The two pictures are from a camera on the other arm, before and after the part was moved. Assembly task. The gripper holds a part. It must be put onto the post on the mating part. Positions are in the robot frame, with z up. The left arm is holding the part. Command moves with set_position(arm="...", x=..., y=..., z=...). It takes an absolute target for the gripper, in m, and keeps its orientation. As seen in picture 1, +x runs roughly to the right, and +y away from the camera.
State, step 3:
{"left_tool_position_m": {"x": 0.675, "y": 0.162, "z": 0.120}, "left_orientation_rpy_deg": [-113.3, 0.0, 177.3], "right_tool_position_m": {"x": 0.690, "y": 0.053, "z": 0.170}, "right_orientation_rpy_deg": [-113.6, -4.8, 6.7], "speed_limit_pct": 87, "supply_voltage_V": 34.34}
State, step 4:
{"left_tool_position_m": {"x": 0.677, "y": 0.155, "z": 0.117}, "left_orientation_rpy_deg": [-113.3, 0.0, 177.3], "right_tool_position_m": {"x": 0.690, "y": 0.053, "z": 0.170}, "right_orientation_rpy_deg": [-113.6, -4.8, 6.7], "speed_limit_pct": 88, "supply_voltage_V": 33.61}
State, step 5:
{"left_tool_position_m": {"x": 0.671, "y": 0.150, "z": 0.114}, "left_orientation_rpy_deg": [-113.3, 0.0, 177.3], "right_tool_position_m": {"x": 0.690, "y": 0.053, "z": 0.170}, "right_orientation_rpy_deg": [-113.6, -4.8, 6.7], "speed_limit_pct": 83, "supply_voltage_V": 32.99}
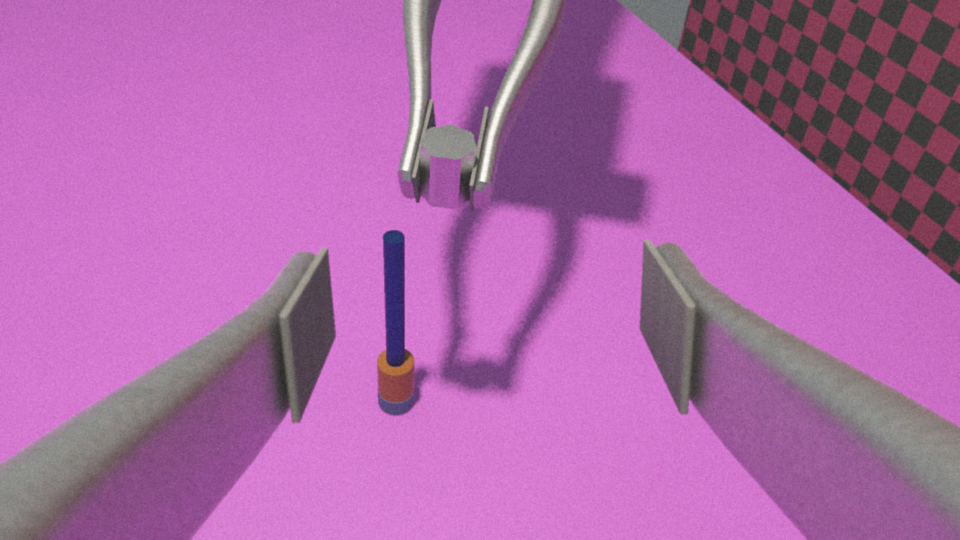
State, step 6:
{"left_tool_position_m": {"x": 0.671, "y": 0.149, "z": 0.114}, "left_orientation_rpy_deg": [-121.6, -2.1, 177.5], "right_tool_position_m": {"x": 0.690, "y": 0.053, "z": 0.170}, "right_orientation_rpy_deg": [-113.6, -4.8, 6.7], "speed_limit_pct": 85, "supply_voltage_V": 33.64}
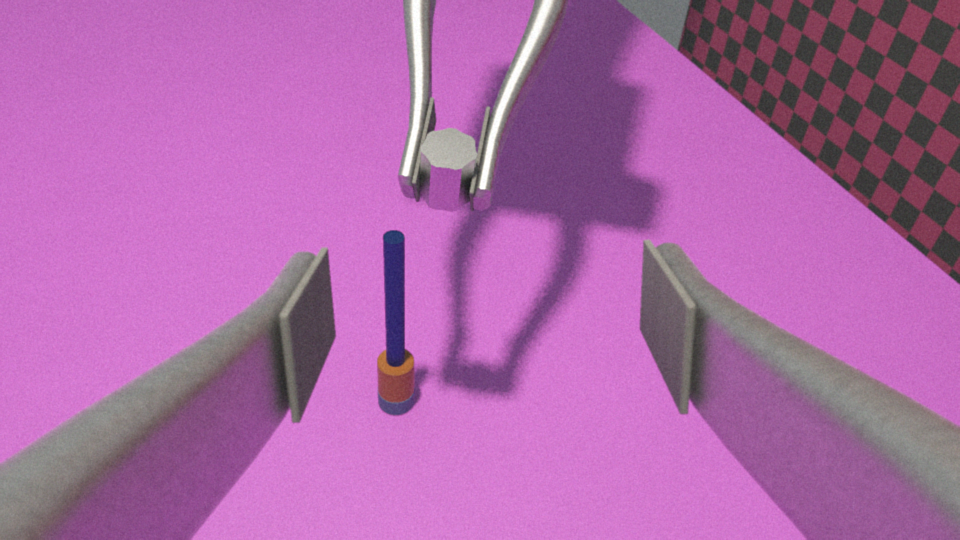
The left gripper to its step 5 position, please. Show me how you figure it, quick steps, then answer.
Now at {"x": 0.671, "y": 0.149, "z": 0.114}
Move by {"x": 0.000, "y": 0.001, "z": 0.000}
x: 0.671 + 0.000 = 0.671
y: 0.149 + 0.001 = 0.150
z: 0.114 + 0.000 = 0.114
Answer: set_position(arm="left", x=0.671, y=0.150, z=0.114)
